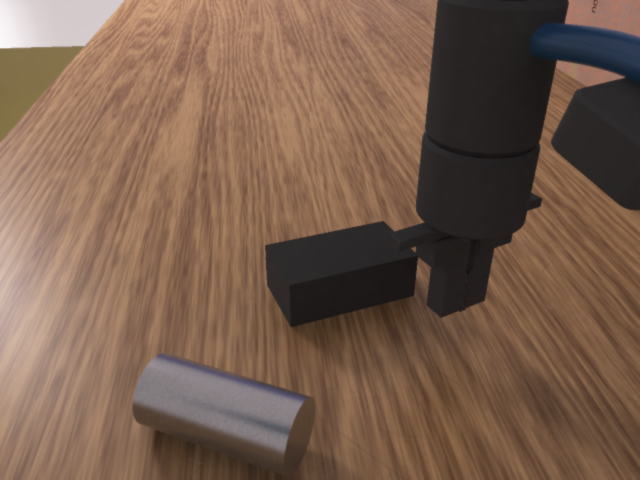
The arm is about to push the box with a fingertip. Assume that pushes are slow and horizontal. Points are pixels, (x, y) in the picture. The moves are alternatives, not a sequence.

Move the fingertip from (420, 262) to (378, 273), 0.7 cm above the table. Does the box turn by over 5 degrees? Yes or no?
No

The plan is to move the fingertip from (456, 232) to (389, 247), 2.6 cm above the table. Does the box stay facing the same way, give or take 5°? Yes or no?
Yes

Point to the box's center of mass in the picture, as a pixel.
(340, 270)

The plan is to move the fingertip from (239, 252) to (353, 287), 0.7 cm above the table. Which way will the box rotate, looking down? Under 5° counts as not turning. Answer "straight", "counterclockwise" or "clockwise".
counterclockwise

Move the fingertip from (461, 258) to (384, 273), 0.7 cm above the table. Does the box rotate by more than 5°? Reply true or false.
false

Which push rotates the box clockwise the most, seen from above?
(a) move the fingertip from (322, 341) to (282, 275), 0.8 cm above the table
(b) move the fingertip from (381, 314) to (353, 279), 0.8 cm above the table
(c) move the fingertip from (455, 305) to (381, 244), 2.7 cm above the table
(a)

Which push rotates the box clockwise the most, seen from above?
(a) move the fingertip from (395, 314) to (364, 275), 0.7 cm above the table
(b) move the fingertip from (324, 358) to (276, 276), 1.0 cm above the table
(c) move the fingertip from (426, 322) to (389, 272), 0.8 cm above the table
(b)
